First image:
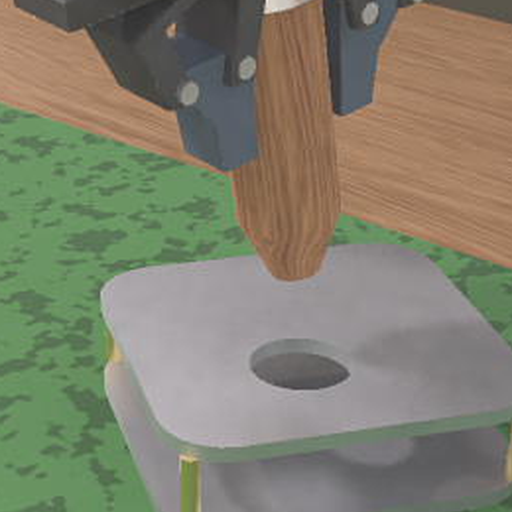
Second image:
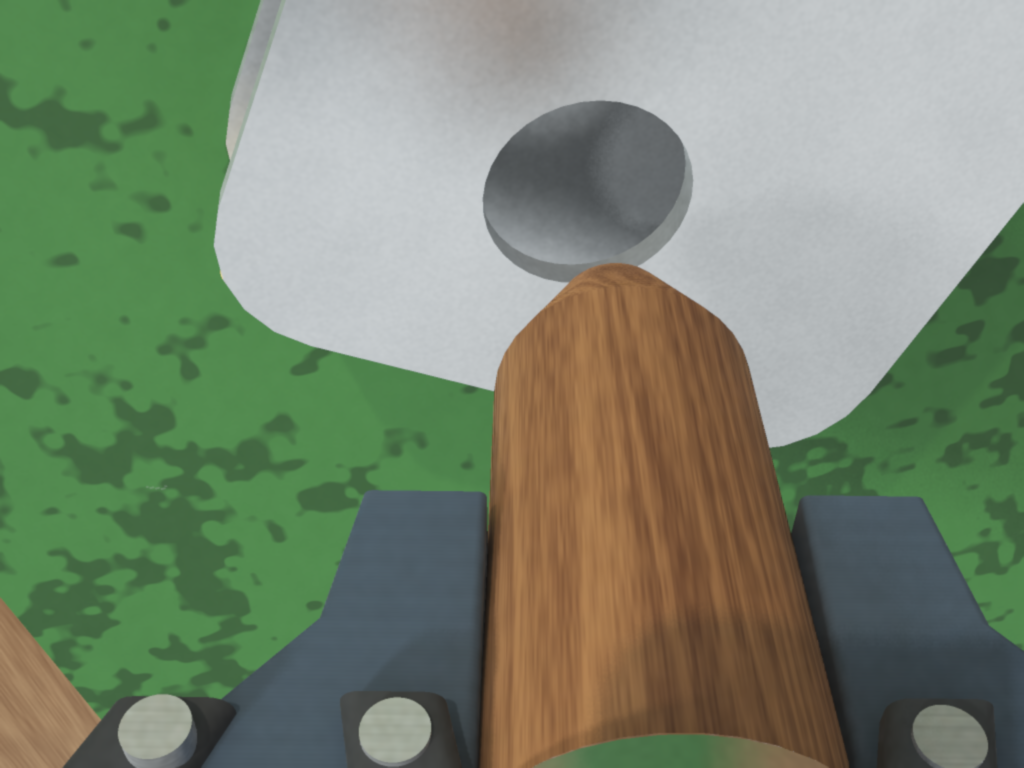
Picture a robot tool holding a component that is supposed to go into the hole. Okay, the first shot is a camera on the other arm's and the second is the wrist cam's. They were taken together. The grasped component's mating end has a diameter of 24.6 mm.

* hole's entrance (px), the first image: (300, 363)
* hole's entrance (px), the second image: (588, 197)
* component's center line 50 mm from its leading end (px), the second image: (651, 689)

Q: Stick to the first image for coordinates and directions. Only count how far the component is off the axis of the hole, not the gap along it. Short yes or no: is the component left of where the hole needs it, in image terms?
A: Yes

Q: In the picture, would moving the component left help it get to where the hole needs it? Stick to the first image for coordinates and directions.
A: No
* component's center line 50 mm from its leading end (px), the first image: (270, 60)
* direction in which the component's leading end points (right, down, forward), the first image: [0.16, 0.76, 0.63]
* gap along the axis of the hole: 25 mm

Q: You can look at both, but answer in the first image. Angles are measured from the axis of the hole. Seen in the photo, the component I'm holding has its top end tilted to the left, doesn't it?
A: Yes

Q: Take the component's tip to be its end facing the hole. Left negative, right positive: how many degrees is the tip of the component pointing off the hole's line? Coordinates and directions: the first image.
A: 9°
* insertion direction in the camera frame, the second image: [-0.12, -0.66, 0.74]
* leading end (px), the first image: (295, 269)
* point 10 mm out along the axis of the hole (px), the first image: (303, 327)
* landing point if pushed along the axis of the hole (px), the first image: (290, 362)
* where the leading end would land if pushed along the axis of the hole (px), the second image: (575, 183)

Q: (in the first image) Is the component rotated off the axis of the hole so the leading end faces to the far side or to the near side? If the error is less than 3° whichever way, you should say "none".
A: none

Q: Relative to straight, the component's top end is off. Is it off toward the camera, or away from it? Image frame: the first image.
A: toward
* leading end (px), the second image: (613, 312)
